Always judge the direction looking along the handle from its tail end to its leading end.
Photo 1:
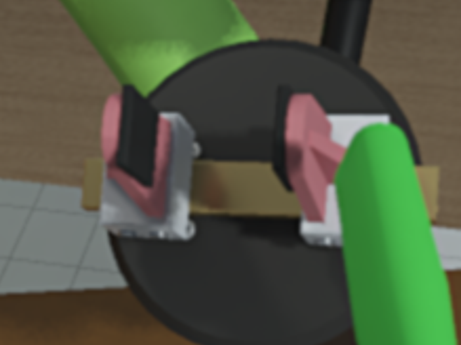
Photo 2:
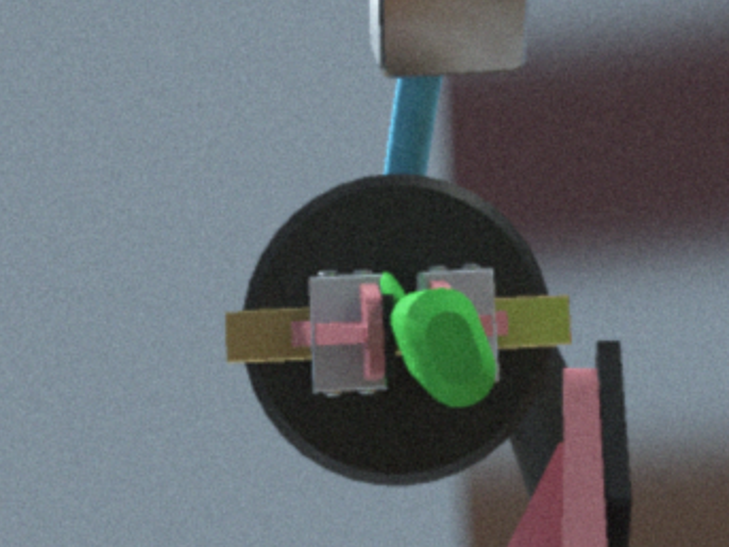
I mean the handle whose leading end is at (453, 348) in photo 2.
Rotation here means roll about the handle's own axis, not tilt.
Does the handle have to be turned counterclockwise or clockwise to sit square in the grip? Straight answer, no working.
Counterclockwise
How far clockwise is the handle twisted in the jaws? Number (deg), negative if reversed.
19
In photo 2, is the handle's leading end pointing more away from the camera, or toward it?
Toward
